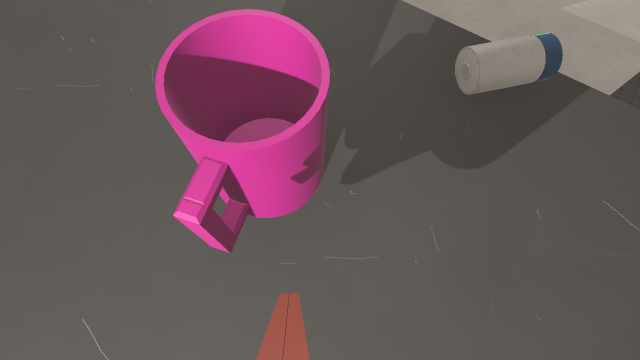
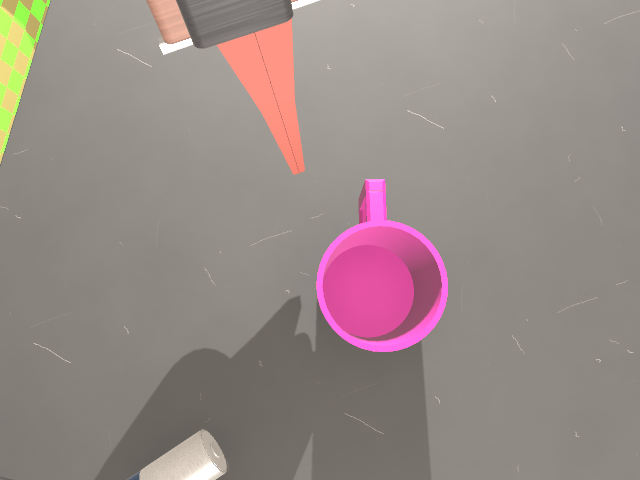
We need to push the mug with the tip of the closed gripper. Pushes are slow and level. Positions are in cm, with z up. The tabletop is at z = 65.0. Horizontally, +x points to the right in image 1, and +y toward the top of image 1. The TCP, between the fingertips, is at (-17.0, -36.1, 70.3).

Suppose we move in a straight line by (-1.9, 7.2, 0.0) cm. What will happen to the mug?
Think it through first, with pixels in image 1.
The push goes from (289, 296) to (256, 150).
In image 1, it goes mostly up.
The center of mass is at (255, 143). Projected to the push's height, it's at (252, 132).
The push's line passes through the center of mass.
Pushing up, through the center of mass, slides it with almost no turn.
Answer: It slides along with almost no turn.

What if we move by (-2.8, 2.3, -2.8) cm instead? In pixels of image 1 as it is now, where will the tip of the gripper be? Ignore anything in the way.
(241, 254)

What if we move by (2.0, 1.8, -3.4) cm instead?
(330, 266)

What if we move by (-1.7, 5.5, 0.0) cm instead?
(258, 180)

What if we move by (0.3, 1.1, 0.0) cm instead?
(295, 270)

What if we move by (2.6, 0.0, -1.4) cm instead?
(345, 298)

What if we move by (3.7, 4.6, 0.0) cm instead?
(367, 198)
